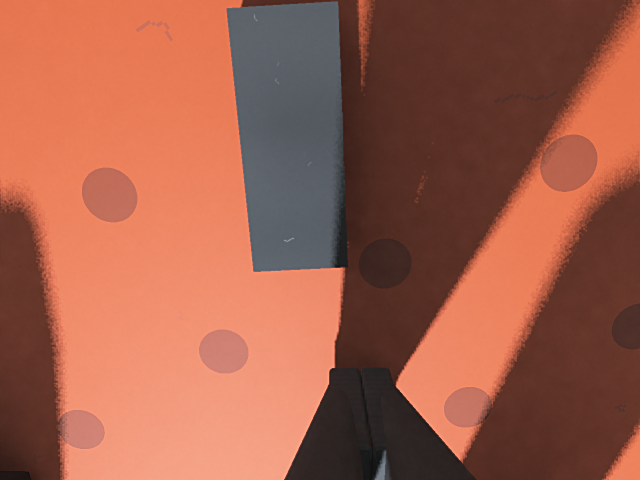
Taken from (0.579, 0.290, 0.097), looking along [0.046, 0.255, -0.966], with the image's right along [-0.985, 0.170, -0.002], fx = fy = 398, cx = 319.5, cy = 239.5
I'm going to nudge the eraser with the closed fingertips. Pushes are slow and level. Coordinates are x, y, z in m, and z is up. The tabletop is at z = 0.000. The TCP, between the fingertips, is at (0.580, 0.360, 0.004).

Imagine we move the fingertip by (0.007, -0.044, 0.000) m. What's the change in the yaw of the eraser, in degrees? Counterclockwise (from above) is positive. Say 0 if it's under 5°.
0

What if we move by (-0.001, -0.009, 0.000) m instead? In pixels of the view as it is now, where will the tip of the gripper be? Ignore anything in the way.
(358, 369)
